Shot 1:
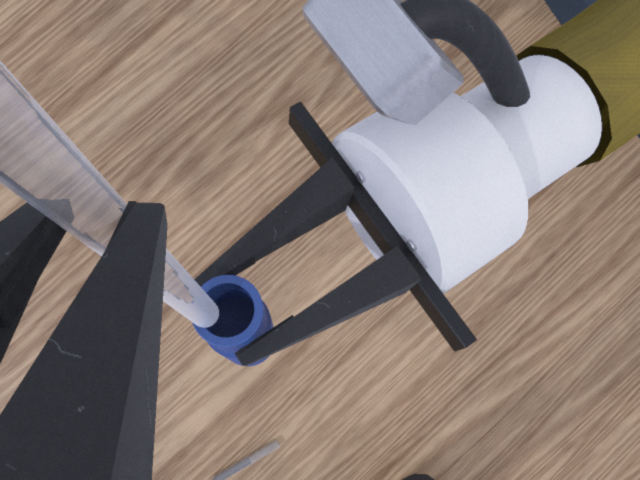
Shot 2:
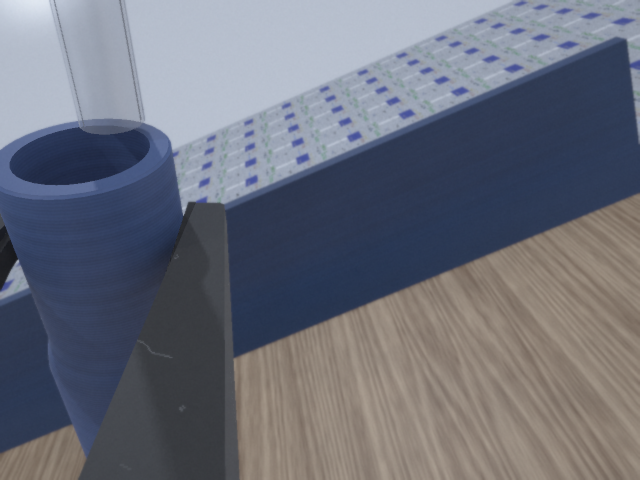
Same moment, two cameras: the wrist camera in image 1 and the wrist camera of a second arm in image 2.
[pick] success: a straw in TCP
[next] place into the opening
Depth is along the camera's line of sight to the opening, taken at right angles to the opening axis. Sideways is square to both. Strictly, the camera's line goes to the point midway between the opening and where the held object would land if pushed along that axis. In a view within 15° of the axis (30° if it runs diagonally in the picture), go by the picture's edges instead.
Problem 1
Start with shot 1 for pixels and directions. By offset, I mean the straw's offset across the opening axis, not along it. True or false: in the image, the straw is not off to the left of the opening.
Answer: False
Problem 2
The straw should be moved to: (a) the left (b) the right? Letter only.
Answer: b
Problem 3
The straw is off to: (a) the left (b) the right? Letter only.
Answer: a
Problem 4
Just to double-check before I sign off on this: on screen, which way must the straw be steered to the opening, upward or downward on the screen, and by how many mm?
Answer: Upward, 1.6 mm
